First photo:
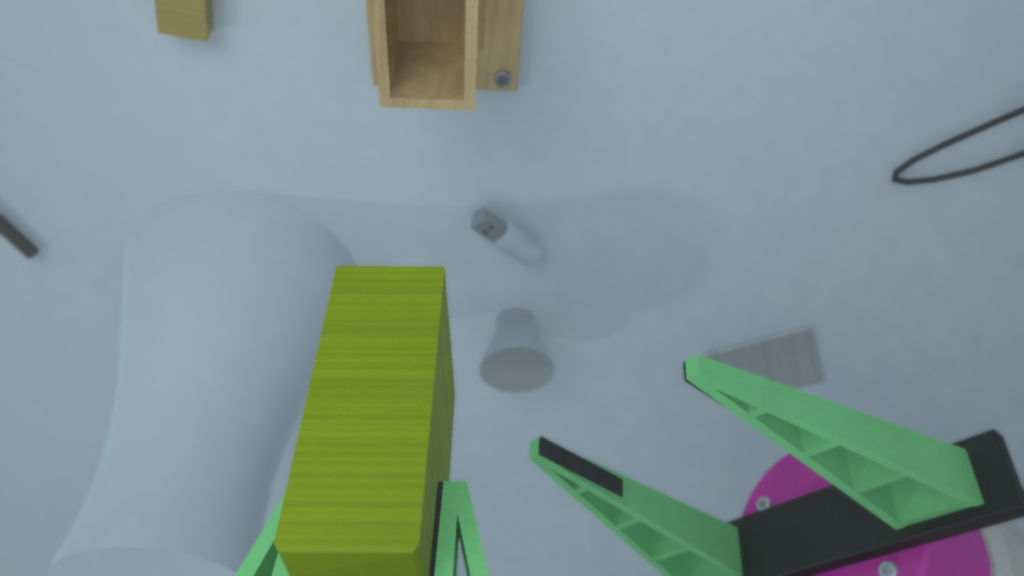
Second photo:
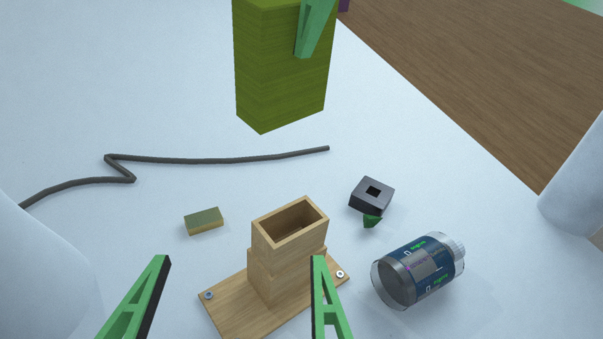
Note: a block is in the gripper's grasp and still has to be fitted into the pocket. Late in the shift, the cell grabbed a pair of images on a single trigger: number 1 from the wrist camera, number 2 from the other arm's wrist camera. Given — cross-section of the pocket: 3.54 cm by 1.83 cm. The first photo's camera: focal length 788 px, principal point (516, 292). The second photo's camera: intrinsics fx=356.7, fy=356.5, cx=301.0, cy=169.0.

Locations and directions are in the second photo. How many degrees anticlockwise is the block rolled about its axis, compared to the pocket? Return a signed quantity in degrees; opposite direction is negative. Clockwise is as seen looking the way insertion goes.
+3.2
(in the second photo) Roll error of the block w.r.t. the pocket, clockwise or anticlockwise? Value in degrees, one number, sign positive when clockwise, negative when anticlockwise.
-3.2
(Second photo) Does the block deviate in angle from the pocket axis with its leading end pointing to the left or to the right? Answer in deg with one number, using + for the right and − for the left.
+0.9
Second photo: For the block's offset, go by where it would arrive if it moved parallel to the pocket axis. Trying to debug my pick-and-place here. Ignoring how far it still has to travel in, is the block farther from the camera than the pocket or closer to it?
Closer
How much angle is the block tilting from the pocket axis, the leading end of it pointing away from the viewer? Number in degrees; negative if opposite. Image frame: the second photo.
-1.2
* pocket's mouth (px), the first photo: (425, 33)
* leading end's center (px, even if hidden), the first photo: (401, 332)
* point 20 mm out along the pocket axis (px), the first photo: (420, 80)
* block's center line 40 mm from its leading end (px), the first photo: (372, 549)
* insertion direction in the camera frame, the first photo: [-0.02, -0.73, 0.68]
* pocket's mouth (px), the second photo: (291, 220)
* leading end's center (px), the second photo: (281, 114)
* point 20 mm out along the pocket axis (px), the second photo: (294, 197)
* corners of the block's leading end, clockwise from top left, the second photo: (238, 117), (298, 96), (320, 111), (260, 135)
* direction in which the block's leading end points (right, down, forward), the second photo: [-0.08, 0.75, 0.65]
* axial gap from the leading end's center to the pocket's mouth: 79.9 mm
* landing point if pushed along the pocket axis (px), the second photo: (272, 229)
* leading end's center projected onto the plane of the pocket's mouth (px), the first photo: (426, 83)
